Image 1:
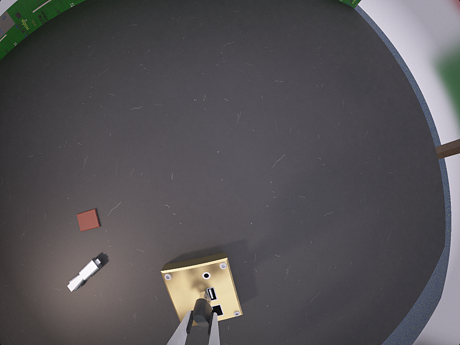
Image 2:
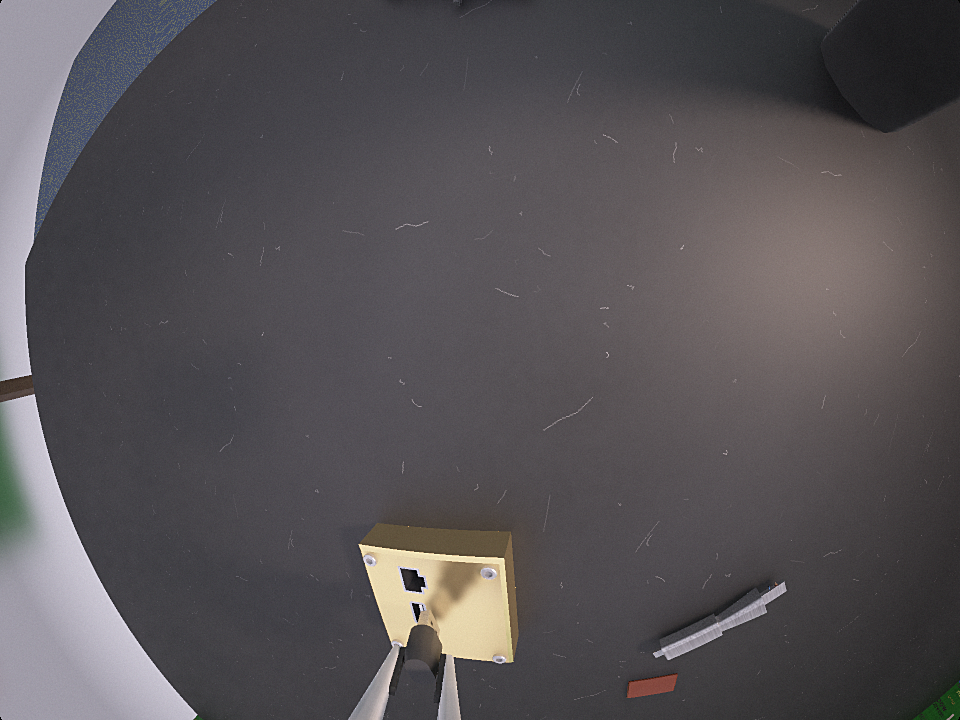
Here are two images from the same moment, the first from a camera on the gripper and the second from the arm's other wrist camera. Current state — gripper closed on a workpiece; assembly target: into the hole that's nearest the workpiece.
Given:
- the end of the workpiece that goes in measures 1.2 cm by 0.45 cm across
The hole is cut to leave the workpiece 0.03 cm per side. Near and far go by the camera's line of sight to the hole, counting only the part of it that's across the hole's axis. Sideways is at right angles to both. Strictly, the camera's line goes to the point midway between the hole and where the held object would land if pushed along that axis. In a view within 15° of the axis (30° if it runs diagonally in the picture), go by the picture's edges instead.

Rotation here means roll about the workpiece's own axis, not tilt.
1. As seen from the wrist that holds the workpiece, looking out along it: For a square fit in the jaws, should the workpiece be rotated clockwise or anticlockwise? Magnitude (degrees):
25 degrees clockwise
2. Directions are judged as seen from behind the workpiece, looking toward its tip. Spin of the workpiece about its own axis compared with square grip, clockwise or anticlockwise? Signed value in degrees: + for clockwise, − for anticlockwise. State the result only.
-25
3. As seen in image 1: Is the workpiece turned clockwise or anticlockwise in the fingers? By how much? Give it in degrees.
25 degrees anticlockwise
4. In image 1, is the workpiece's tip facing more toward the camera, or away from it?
away
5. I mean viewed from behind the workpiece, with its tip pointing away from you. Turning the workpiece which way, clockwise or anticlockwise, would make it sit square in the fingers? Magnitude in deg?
25 degrees clockwise
